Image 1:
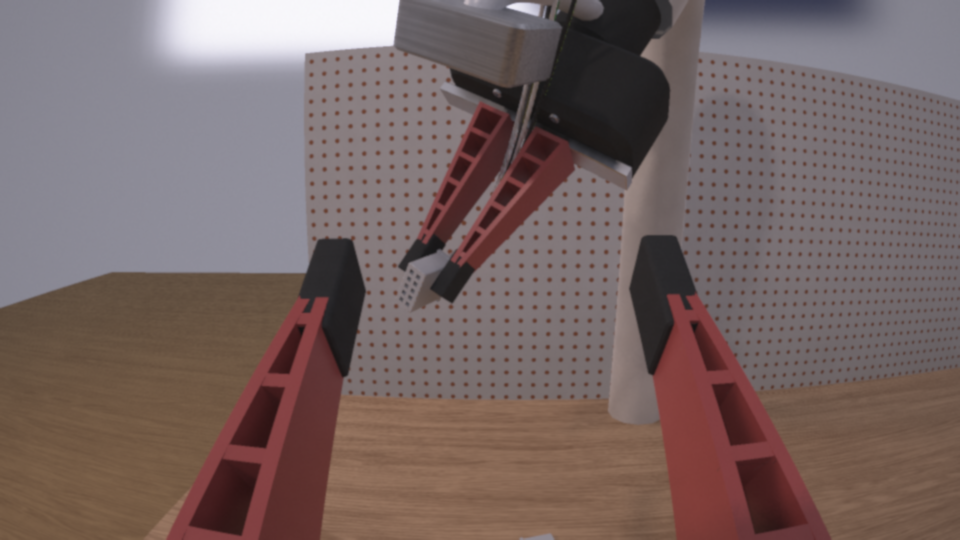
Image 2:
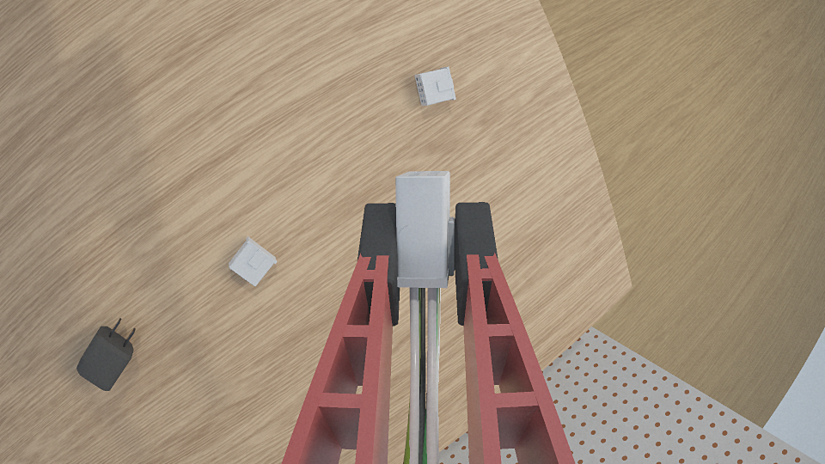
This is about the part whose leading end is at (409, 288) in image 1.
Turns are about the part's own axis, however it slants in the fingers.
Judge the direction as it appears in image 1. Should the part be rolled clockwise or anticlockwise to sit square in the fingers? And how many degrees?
Anticlockwise, 5°
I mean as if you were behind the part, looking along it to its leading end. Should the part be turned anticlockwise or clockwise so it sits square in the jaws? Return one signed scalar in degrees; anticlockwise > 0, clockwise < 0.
-5
